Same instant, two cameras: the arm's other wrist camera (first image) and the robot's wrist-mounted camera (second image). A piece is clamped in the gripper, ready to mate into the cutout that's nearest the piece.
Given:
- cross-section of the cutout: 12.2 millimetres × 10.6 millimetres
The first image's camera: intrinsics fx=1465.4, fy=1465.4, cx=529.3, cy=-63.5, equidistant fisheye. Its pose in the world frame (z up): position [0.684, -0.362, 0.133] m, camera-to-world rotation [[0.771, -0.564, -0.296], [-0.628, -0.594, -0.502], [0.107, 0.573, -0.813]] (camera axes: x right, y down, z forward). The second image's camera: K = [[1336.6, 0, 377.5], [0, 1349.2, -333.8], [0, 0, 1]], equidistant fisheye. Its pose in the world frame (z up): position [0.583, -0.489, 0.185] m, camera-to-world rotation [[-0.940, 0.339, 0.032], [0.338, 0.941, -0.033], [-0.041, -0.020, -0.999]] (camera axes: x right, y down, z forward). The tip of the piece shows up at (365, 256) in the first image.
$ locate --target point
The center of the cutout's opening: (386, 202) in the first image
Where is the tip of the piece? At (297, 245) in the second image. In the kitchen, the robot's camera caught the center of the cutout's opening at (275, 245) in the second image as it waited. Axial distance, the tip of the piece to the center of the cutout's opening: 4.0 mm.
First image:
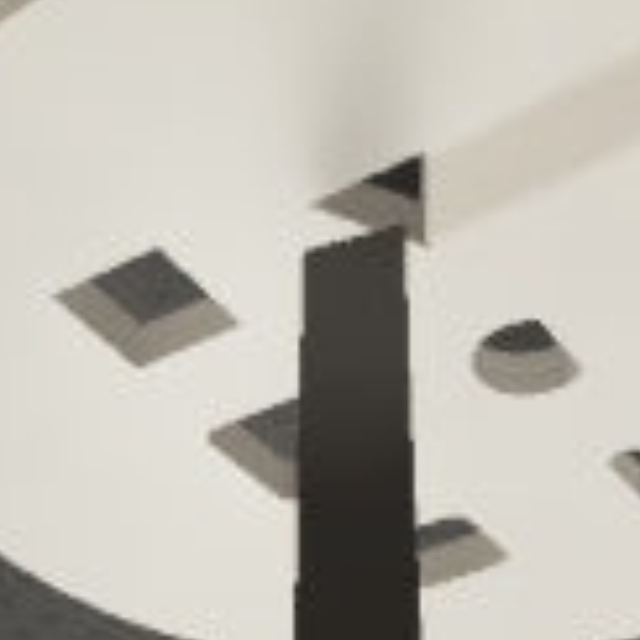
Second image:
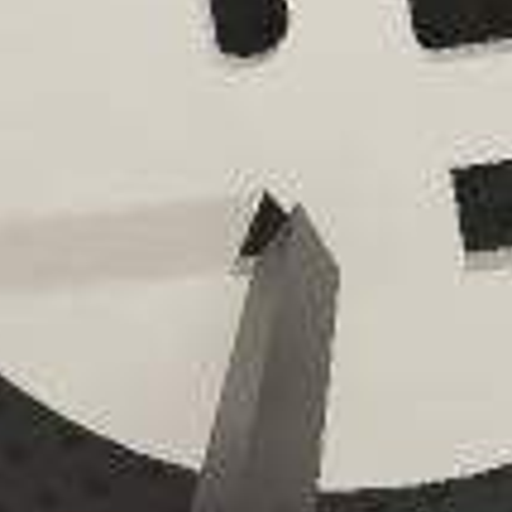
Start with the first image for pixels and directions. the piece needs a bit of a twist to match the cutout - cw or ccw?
ccw
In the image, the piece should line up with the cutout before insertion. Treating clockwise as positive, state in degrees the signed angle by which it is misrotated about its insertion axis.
+10°
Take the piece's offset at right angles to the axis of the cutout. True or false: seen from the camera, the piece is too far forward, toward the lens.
False
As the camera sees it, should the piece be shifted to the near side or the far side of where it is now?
the near side
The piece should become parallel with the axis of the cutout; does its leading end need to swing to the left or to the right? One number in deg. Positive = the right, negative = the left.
-1
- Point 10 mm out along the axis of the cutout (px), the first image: (390, 284)
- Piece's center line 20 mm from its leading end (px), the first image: (367, 437)
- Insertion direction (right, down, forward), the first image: [-0.11, -0.57, 0.81]
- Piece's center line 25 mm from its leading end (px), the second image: (278, 344)
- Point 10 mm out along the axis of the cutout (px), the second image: (265, 280)
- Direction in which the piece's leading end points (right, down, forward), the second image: [0.01, 0.03, 1.00]
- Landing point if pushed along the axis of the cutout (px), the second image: (300, 232)
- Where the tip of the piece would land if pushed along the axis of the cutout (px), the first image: (364, 224)
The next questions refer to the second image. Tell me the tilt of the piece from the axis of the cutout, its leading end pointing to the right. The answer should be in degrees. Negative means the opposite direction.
-1
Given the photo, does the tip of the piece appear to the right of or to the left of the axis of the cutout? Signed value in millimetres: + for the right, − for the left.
+2.4
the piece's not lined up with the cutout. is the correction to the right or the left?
to the left
